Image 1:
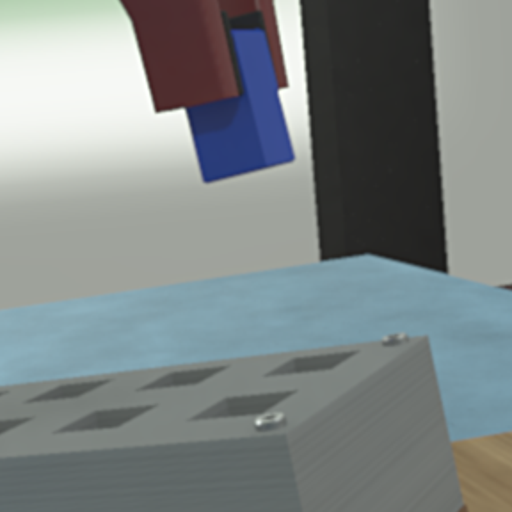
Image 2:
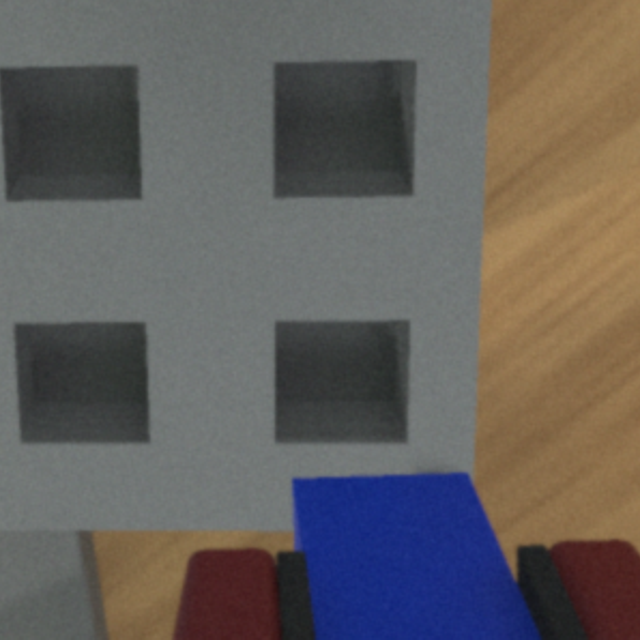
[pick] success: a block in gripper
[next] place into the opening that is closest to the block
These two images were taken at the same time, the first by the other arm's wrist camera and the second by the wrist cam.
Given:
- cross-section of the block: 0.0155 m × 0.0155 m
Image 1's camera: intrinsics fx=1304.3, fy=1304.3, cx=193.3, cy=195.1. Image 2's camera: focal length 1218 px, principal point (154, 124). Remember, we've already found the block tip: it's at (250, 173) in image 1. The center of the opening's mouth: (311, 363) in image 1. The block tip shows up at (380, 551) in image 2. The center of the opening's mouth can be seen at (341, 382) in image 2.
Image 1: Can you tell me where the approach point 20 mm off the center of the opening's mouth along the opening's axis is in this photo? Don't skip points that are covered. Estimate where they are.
(292, 273)
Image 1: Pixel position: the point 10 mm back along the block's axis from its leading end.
(239, 128)
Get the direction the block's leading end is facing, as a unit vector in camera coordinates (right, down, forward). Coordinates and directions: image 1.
[0.25, 0.97, 0.01]
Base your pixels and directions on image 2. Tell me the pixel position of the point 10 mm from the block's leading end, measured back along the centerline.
(397, 616)
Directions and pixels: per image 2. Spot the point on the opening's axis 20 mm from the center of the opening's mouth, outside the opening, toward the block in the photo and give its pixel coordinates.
(359, 464)
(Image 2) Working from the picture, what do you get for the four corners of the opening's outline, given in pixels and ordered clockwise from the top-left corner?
(274, 321), (410, 320), (407, 443), (275, 443)
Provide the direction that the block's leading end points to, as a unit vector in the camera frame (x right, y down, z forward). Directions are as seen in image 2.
[0.04, -0.20, 0.98]
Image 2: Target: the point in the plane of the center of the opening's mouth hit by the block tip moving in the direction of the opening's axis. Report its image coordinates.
(335, 351)
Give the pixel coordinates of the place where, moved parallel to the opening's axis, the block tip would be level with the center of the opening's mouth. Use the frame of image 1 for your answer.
(292, 366)
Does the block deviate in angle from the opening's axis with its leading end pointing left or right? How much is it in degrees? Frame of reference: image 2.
Left, 1.0°
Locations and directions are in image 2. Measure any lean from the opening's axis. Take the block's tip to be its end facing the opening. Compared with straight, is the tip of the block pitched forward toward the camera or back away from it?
The tip is pitched back away from the camera.
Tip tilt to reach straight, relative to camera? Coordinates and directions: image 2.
2.4° toward the camera.
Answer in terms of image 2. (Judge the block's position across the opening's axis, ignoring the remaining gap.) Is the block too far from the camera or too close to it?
Too close to the camera, by 4.4 mm.
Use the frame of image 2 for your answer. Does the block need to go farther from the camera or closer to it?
Farther from the camera, by 4.4 mm.
